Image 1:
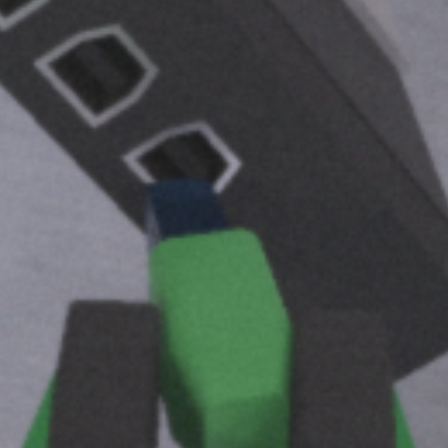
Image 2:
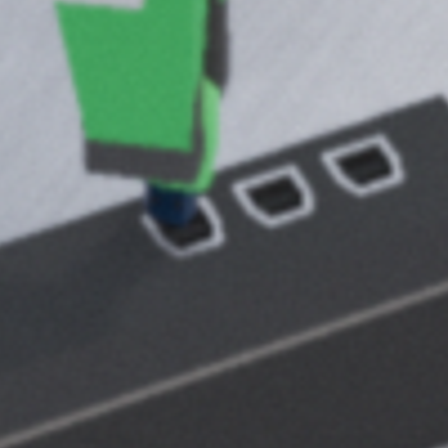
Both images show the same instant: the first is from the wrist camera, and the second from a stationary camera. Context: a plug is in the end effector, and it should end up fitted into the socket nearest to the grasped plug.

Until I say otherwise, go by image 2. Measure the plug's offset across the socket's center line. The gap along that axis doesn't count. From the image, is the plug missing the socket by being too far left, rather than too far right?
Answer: Yes

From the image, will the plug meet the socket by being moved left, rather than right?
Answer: No

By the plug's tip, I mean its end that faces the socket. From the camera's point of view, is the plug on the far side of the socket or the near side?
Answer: The far side

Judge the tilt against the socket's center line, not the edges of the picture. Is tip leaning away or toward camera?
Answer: away

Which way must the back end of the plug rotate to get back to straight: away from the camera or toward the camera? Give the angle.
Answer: Away from the camera, 8.3°

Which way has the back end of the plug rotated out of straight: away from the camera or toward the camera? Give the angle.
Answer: Toward the camera, 8.3°

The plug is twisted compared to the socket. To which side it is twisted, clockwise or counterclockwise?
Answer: Clockwise
